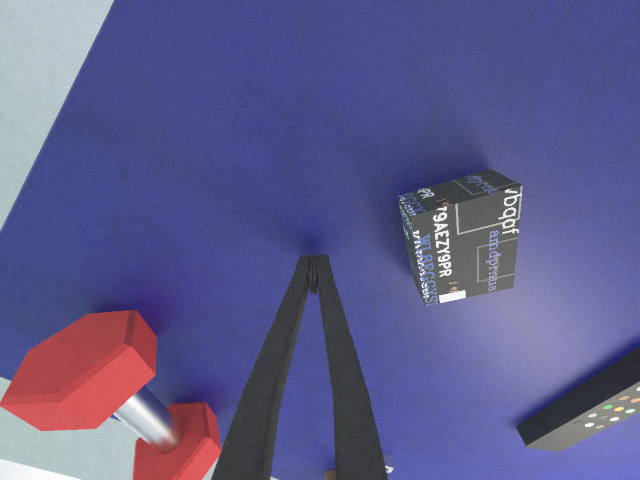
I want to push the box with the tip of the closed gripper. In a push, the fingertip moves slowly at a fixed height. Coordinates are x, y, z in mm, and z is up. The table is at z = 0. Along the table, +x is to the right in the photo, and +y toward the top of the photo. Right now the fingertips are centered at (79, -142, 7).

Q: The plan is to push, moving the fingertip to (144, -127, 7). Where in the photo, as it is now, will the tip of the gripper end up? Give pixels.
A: (427, 242)

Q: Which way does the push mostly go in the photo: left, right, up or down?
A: right

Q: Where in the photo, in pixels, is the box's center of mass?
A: (455, 242)

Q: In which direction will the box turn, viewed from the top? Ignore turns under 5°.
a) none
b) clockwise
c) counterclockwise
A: a

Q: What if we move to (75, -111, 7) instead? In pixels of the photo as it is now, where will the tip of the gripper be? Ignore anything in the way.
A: (306, 217)
